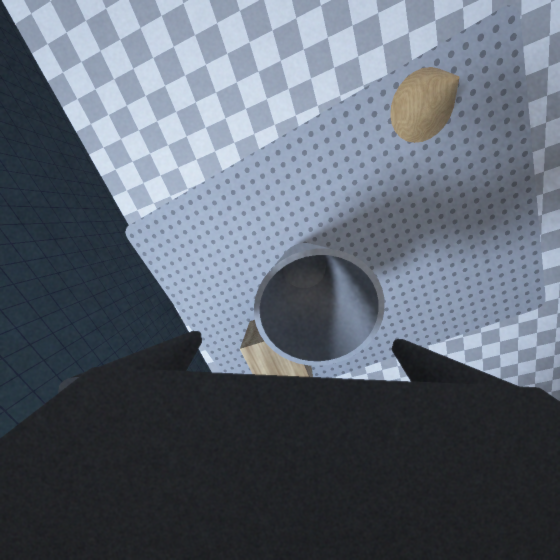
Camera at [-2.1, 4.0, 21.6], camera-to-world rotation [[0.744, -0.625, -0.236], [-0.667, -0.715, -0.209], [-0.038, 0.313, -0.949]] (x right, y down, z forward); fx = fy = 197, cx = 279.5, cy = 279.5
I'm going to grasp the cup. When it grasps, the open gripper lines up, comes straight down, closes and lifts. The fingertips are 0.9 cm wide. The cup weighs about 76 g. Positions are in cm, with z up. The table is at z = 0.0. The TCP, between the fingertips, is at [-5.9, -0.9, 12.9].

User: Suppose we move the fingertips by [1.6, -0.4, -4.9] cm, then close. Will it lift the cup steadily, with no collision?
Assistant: Yes

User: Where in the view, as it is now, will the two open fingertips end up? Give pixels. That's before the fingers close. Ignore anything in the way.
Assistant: [246, 290] and [380, 294]

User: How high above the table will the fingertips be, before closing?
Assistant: 8.0 cm
